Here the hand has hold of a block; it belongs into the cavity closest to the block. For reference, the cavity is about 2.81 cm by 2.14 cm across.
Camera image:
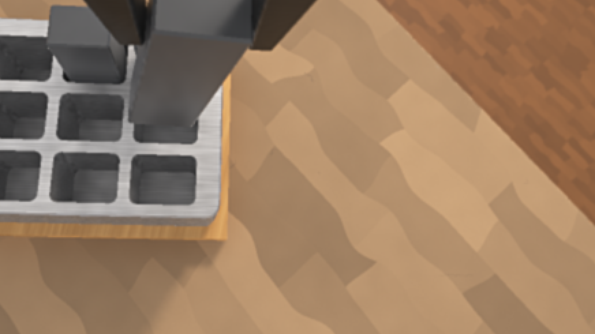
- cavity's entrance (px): (166, 119)
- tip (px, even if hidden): (161, 103)
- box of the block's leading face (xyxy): [129, 81, 192, 125]
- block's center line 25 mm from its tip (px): (170, 84)
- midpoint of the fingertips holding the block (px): (197, 28)
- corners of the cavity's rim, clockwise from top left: (135, 95), (199, 97), (197, 144), (132, 142)
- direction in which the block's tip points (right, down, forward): [-0.23, 0.29, 0.93]
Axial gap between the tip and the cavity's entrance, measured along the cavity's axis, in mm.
Hard to tell when looking along the axis: about 19 to 46 mm. A side view would help.
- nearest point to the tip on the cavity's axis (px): (161, 93)
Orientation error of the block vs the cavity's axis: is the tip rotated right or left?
left
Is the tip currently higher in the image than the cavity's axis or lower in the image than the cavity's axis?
lower
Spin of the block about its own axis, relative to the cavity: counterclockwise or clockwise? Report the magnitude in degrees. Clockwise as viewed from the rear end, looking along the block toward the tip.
0°
